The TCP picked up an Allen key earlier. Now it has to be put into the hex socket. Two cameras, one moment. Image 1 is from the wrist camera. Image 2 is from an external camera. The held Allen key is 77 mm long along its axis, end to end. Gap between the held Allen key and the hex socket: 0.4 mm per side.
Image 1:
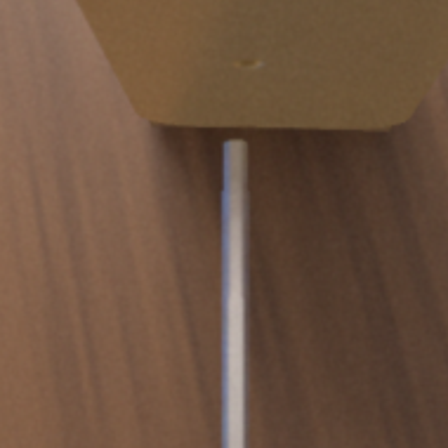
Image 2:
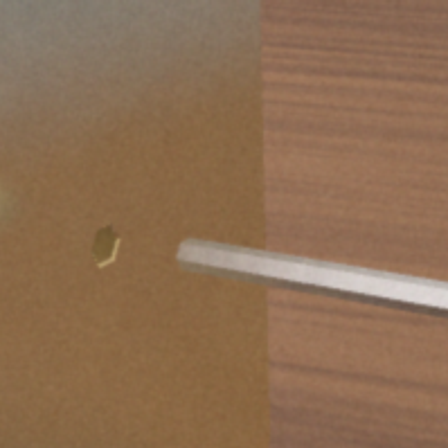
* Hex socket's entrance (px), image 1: (248, 63)
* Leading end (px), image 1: (235, 142)
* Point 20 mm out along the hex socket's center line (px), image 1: (244, 220)
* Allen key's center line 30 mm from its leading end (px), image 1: (235, 400)
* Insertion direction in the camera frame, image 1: [0.02, -0.96, 0.29]
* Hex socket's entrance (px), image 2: (105, 245)
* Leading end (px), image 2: (184, 253)
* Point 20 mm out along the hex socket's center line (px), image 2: (276, 289)
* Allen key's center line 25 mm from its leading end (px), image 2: (420, 295)
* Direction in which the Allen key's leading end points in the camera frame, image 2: [-0.75, -0.22, 0.63]
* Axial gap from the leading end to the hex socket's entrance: 10.6 mm
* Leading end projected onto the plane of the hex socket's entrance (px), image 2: (95, 231)
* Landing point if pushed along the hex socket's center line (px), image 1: (237, 59)
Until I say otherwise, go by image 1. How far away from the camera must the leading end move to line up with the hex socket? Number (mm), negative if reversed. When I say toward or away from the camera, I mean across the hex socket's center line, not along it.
1.9
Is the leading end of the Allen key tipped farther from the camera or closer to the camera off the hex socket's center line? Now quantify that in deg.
Farther, 3°
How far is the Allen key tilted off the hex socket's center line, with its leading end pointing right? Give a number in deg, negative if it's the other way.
-1
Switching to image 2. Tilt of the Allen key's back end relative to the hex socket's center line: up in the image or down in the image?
Up
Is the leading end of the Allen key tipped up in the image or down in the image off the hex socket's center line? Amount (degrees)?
Down, 3°
